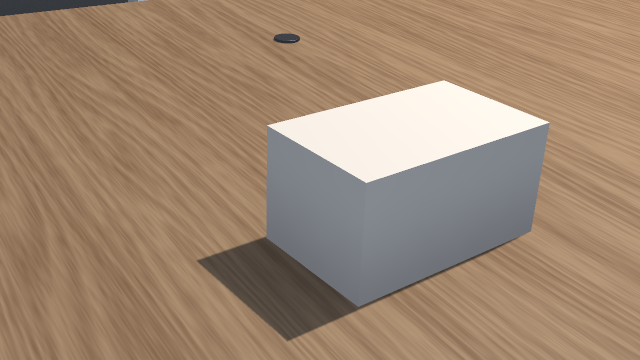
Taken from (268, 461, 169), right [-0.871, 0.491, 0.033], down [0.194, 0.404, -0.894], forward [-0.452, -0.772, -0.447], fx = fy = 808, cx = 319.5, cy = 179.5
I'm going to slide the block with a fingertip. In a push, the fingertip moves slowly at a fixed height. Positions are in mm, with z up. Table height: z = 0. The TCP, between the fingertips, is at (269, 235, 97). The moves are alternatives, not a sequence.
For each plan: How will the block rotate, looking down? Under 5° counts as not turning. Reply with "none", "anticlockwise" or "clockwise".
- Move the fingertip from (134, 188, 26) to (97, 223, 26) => anticlockwise
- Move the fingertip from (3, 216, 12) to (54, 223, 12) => none
